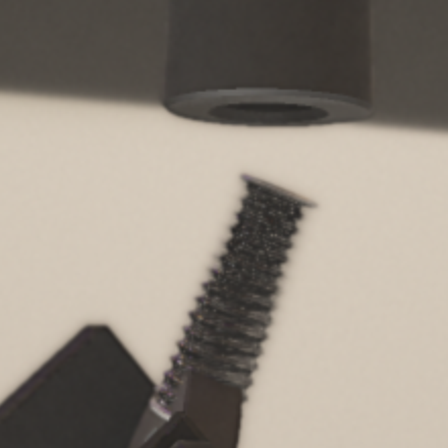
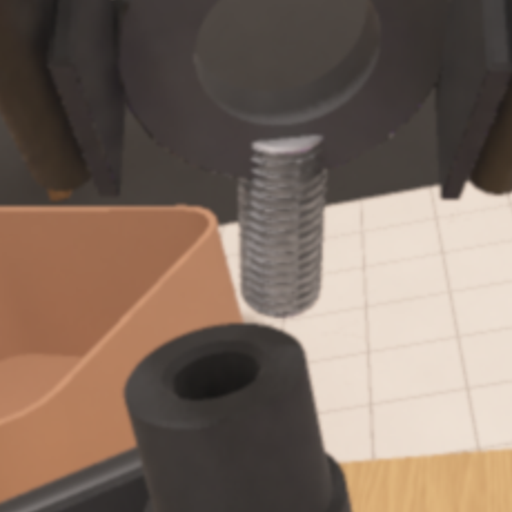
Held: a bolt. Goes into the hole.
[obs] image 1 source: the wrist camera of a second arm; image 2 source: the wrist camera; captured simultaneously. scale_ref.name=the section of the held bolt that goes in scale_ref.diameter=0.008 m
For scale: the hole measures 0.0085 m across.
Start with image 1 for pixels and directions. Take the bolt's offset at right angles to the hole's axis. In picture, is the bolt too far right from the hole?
Yes
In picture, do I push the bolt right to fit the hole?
No
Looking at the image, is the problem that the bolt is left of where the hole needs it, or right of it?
It's right of it.
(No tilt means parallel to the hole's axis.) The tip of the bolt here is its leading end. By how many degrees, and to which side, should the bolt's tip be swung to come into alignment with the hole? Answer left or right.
20 degrees, left
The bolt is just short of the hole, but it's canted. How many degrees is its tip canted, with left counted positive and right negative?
-20°
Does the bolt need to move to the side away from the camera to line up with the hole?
No
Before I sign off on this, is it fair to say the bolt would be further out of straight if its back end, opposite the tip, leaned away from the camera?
Yes
